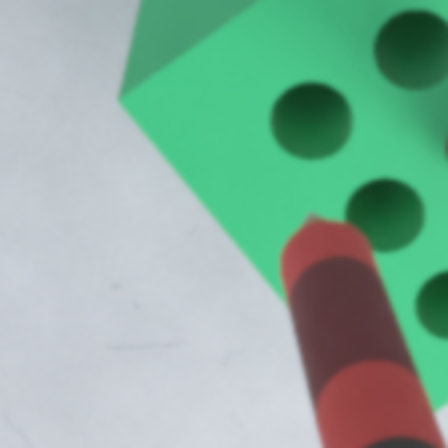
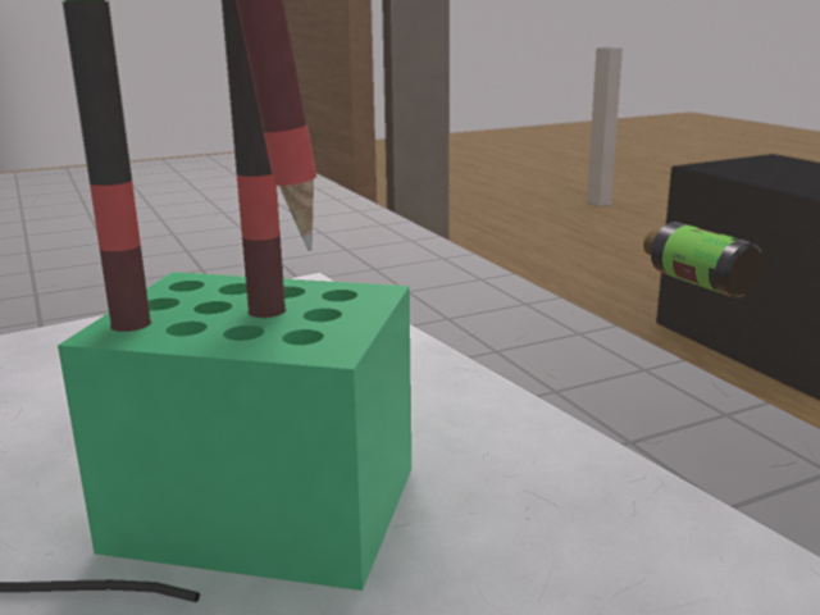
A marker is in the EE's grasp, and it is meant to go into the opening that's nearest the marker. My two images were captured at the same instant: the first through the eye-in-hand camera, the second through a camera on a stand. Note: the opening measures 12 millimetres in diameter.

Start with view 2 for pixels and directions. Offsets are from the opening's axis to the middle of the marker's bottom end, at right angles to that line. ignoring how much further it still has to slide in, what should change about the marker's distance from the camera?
make it closer

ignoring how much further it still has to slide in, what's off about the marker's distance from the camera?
it's too far

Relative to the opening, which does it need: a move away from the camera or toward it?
toward

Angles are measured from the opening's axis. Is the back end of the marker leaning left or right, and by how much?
Left, 8°

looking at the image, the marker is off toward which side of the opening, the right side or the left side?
the right side

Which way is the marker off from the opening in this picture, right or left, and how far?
Right, 3 mm

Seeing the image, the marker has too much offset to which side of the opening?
The right
